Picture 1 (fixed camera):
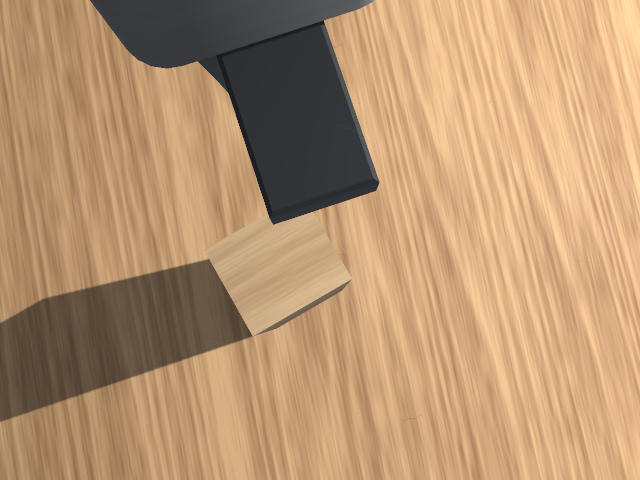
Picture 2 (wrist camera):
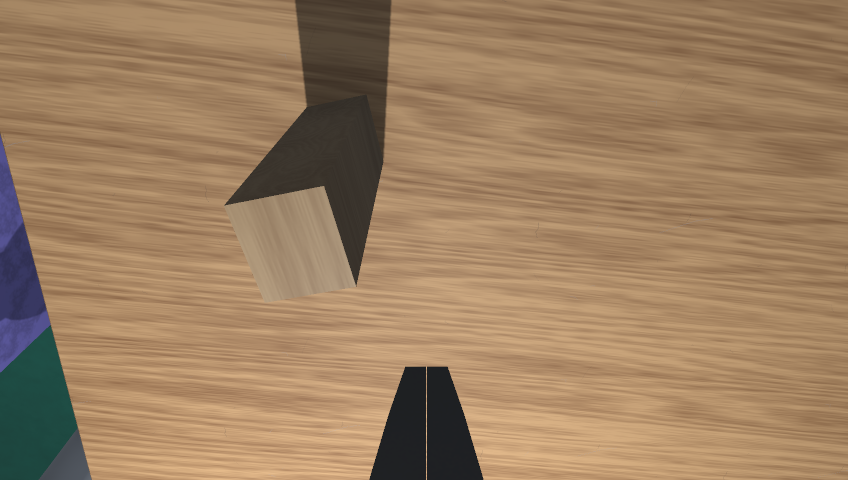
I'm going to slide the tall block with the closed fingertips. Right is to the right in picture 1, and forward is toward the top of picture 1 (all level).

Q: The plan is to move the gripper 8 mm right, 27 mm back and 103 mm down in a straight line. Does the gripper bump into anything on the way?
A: Yes.
